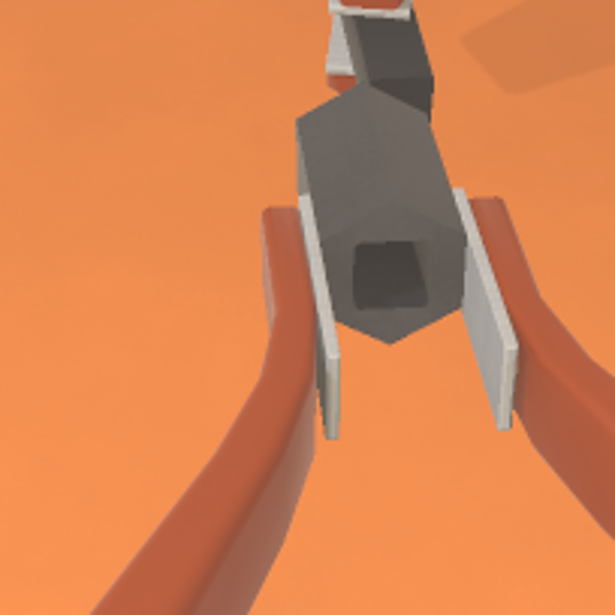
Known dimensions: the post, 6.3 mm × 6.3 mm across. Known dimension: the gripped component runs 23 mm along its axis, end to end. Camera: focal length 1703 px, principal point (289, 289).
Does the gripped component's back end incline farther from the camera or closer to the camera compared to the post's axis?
closer
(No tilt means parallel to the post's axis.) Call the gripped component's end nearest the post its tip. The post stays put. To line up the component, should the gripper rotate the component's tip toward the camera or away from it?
Rotate the tip 12° toward the camera.
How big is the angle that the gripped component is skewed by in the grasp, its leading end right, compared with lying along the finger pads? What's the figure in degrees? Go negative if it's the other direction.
0
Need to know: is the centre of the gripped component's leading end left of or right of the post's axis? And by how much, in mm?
4.8 mm left
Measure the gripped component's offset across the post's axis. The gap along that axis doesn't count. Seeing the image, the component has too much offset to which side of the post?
The left
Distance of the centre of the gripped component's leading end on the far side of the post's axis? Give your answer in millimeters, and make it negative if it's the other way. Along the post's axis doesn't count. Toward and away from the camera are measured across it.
1.7
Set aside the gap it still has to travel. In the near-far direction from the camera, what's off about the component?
It's too far from the camera.
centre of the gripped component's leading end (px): (360, 148)
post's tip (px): (400, 103)
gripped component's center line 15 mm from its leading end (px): (379, 226)
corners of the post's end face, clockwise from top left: (369, 79), (434, 75), (430, 127), (366, 131)
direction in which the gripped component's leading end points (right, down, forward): [-0.08, -0.54, 0.84]
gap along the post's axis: 3.0 mm
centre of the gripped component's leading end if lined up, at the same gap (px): (405, 123)
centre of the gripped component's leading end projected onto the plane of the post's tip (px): (355, 129)
